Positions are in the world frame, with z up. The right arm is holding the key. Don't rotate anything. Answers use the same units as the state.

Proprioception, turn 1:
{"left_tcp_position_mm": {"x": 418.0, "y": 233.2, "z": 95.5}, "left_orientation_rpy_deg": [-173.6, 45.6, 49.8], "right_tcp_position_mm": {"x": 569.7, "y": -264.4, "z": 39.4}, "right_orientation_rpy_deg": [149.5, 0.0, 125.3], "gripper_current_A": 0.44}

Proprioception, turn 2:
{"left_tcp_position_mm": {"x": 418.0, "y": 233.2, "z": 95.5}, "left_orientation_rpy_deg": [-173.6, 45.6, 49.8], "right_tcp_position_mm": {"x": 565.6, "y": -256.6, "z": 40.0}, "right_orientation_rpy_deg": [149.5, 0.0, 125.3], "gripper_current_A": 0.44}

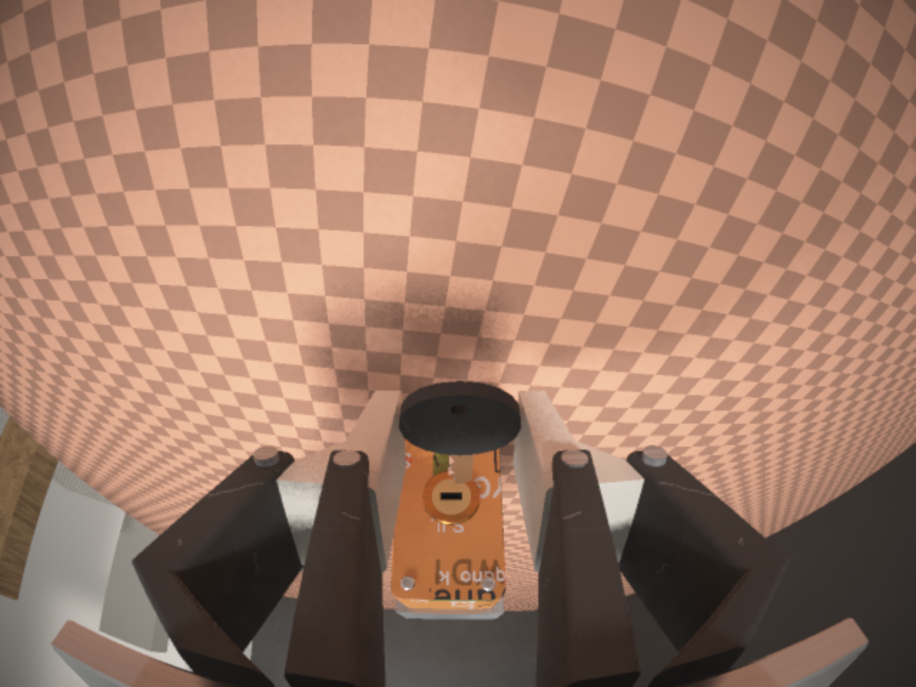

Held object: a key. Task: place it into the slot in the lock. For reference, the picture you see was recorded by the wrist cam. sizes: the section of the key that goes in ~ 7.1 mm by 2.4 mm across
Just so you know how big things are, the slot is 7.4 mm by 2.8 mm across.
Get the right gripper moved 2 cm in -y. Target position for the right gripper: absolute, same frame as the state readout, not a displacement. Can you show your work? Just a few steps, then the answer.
Now at {"x": 565.6, "y": -256.6, "z": 40.0}
Move by {"x": 0.0, "y": -20.0, "z": 0.0}
x: 565.6 + 0.0 = 565.6
y: -256.6 - 20.0 = -276.6
z: 40.0 + 0.0 = 40.0
So: {"x": 565.6, "y": -276.6, "z": 40.0}

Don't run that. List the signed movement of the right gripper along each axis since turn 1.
{"x": -4.1, "y": 7.8, "z": 0.6}

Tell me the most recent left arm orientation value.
[-173.6, 45.6, 49.8]
